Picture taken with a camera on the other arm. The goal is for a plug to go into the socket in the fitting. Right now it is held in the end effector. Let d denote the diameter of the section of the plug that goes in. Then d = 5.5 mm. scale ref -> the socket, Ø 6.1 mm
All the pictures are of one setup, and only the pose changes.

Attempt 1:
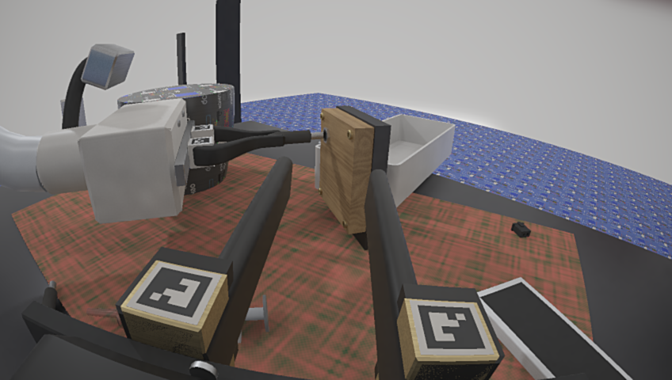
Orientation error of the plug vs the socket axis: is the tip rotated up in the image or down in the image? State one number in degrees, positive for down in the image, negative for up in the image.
0
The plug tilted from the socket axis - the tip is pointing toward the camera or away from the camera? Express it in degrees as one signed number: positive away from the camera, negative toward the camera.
0
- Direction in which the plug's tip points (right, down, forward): [0.94, -0.10, 0.33]

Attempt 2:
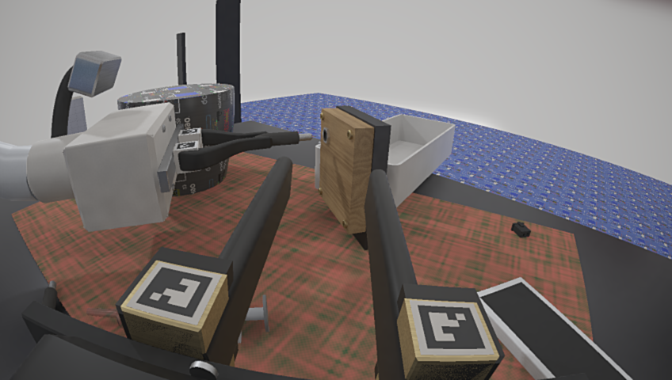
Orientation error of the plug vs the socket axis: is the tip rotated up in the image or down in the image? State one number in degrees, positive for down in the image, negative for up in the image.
0
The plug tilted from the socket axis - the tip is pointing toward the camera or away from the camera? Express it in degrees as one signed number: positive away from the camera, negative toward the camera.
0
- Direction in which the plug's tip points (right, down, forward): [0.94, -0.10, 0.33]

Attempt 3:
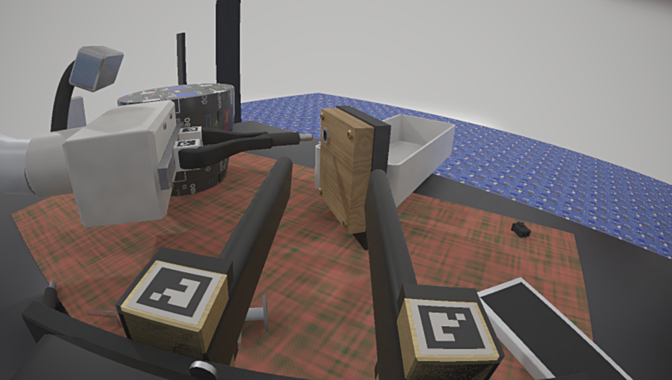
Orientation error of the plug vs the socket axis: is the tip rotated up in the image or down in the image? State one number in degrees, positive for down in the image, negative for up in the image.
0
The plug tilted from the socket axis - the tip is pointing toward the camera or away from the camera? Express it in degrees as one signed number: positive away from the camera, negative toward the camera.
0
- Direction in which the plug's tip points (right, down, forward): [0.94, -0.11, 0.33]

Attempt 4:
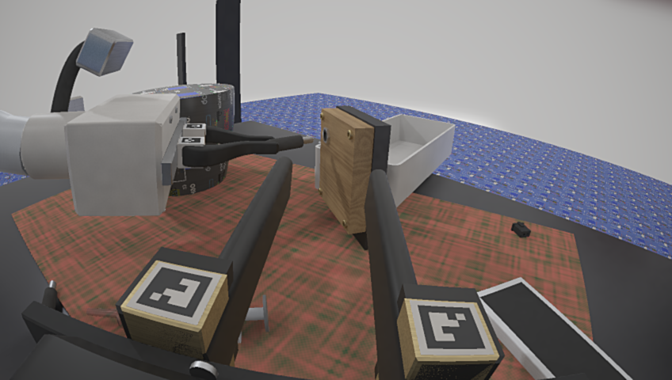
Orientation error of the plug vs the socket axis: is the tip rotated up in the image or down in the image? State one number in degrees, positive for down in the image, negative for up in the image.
-4
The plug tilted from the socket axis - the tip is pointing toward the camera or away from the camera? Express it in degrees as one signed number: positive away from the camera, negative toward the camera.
18
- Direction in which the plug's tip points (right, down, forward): [0.79, -0.21, 0.58]

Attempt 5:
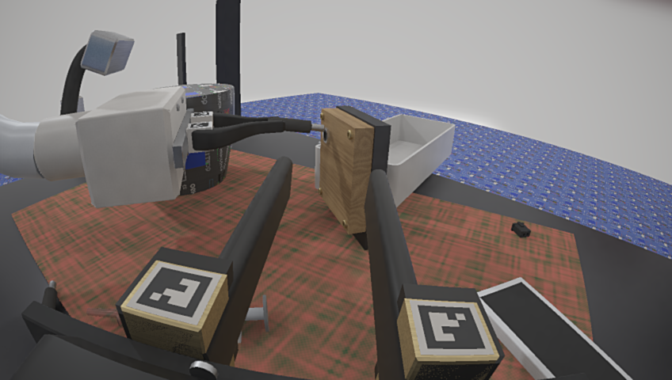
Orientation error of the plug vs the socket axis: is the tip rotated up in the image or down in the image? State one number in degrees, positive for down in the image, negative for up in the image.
9
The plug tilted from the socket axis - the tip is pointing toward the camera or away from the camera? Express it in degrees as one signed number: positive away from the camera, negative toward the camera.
-4
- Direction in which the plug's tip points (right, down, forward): [0.96, 0.06, 0.28]

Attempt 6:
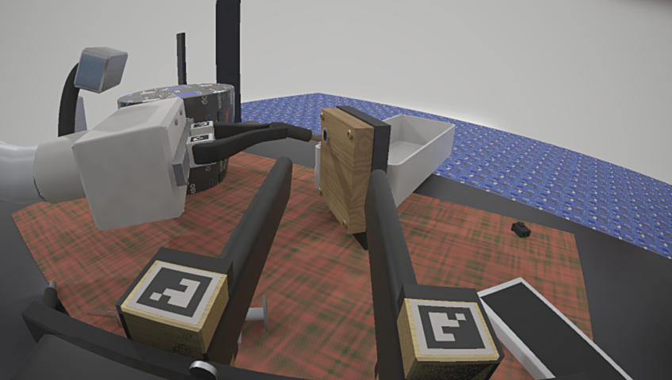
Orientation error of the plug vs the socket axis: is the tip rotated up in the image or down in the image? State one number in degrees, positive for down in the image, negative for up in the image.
15
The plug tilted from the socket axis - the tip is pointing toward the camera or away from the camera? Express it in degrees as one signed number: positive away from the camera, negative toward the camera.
18
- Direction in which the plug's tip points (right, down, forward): [0.78, 0.12, 0.62]
